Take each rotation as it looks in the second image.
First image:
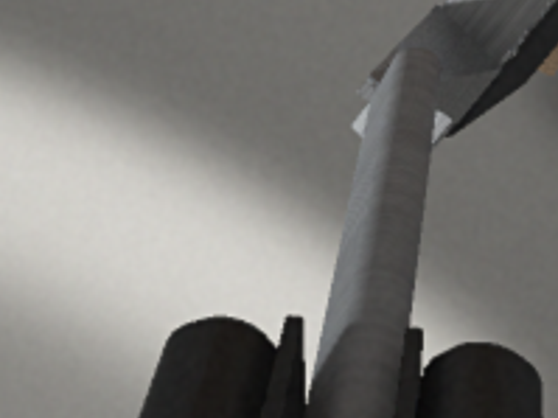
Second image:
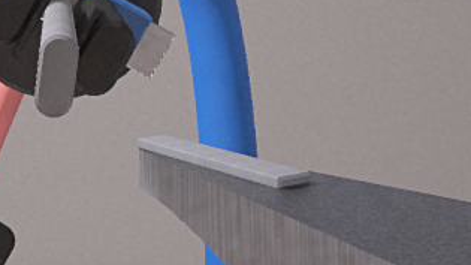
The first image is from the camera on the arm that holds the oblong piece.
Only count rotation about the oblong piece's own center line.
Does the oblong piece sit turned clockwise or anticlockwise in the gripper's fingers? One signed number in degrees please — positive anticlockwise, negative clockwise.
+21.9
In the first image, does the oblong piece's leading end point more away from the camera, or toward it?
away
